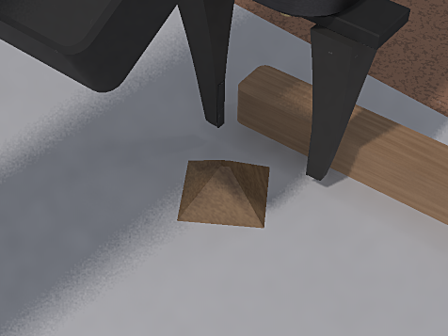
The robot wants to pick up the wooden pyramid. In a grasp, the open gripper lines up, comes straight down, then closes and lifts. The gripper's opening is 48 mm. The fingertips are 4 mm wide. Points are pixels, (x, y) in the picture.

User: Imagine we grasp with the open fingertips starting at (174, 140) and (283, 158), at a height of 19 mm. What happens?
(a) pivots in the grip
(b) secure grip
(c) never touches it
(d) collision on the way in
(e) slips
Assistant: c
